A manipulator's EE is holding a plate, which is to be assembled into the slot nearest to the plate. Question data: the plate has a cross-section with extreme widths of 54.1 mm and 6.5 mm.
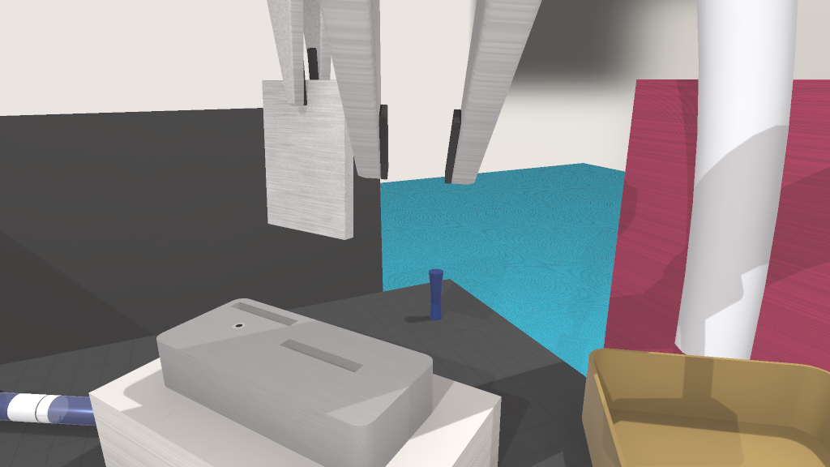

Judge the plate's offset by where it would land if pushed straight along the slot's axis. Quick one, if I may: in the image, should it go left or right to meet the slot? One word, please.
right
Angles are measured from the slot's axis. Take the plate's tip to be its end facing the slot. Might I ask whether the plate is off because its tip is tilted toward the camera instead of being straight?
Yes
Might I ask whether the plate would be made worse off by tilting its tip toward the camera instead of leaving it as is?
Yes
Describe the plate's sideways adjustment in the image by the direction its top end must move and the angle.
Left, 3°
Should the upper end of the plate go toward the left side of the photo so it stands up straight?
Yes
